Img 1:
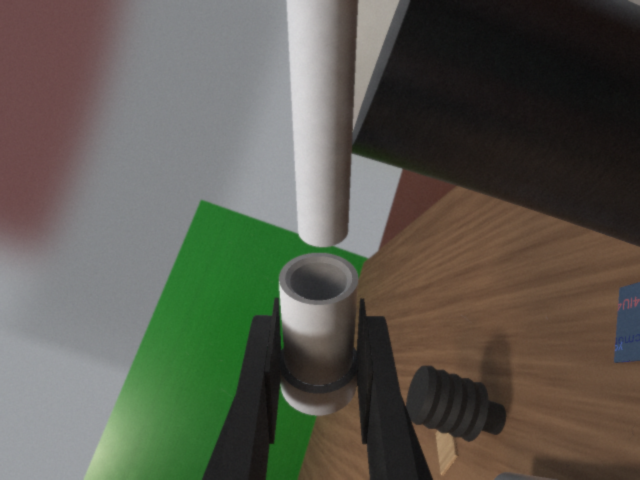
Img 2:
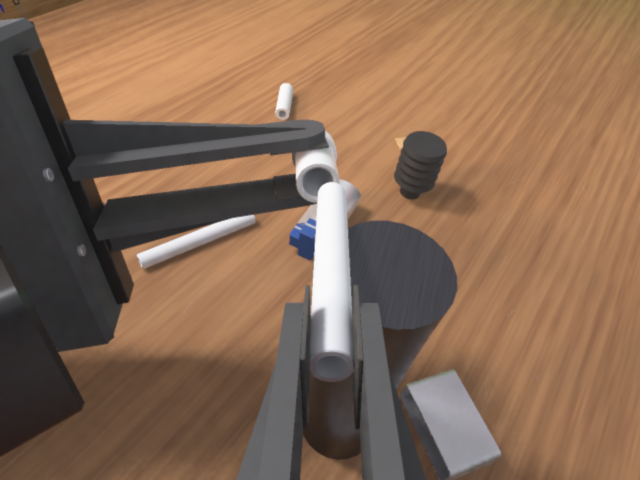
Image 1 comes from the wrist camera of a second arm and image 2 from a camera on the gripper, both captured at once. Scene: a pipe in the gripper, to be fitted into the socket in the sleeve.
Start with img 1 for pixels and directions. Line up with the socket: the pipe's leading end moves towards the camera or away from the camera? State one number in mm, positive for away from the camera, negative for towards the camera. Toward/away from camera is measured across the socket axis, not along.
-4.7
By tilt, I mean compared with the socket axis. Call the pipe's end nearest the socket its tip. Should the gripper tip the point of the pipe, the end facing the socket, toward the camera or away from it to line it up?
Toward the camera
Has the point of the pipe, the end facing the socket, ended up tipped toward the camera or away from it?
Away from it
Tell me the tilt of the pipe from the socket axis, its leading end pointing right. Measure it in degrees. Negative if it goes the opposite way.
0.4
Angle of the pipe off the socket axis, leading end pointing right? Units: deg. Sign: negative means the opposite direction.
0.4
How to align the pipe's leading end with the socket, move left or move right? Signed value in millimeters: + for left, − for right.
1.0
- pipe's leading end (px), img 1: (323, 230)
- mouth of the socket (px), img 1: (318, 277)
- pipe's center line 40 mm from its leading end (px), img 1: (322, 39)
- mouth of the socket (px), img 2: (318, 183)
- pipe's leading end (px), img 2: (331, 195)
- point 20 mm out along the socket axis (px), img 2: (321, 207)
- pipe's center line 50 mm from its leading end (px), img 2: (331, 272)
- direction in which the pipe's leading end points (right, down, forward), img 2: [0.01, -0.55, 0.84]
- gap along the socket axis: 9.3 mm
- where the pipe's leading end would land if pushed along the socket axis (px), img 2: (330, 184)
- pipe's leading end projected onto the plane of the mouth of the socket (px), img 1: (323, 263)
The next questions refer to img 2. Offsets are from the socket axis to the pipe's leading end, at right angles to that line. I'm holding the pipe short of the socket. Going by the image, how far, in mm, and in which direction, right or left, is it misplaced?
4.7 mm, right
